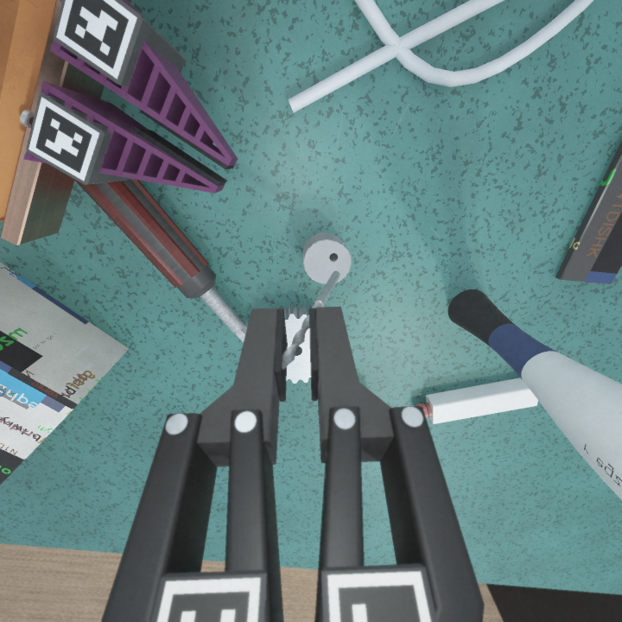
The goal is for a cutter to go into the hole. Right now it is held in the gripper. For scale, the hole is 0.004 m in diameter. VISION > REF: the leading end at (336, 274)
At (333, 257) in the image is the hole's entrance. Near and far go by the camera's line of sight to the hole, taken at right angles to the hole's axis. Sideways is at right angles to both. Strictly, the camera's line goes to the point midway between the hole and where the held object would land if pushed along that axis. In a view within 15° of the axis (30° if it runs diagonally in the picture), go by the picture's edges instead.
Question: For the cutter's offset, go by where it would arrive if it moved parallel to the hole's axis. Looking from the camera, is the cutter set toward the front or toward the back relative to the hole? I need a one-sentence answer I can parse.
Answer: It is set toward the back.

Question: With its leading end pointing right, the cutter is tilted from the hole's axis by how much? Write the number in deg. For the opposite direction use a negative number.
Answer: +21

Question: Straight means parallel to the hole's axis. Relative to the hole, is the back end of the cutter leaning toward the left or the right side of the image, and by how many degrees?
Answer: Toward the left side, 21 degrees
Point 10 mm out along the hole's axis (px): (336, 263)
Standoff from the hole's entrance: 18 mm
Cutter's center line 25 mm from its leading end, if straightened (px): (344, 296)
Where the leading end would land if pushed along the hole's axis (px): (331, 262)
